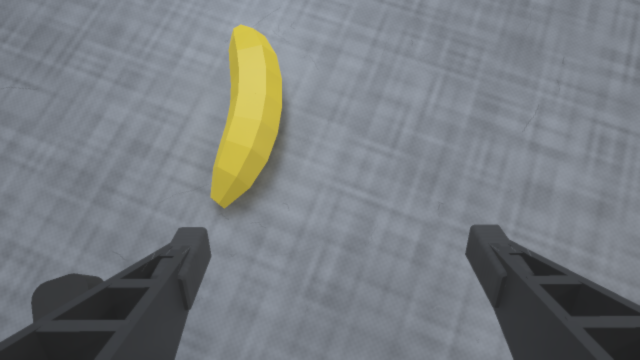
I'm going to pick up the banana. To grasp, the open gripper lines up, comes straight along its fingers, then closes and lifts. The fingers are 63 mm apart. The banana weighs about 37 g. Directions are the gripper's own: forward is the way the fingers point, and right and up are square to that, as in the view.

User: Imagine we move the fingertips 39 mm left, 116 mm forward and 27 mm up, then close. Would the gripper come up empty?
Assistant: Yes.

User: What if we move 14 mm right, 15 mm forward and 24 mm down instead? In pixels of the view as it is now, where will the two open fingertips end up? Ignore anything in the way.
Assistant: (278, 274) and (484, 273)

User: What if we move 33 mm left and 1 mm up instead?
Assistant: (74, 241) and (331, 239)
